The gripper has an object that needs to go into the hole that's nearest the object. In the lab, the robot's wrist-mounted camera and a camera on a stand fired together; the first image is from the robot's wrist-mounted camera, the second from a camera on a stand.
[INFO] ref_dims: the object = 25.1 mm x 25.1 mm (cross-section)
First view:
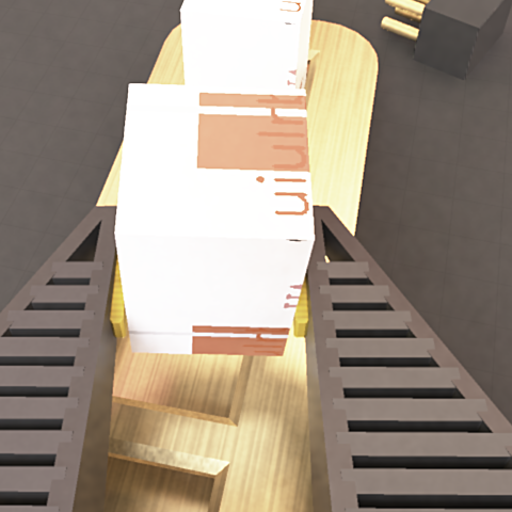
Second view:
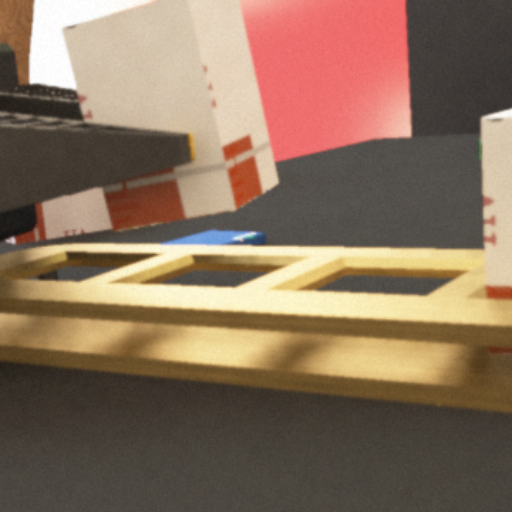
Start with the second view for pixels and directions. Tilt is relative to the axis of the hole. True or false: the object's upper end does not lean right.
true

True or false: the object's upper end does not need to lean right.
false

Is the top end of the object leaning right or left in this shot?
Left.

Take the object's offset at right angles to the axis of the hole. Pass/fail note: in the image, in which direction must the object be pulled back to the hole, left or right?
Right

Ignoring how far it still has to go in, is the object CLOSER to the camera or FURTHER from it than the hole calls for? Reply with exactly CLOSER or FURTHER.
CLOSER
